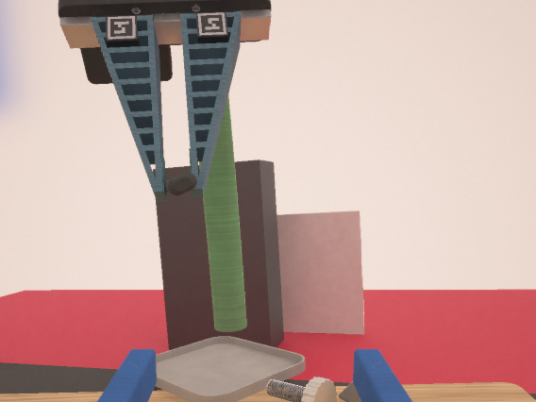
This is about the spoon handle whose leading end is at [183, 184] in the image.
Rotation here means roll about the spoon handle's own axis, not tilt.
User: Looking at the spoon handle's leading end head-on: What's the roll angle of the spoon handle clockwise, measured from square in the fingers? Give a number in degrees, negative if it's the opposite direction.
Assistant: -22
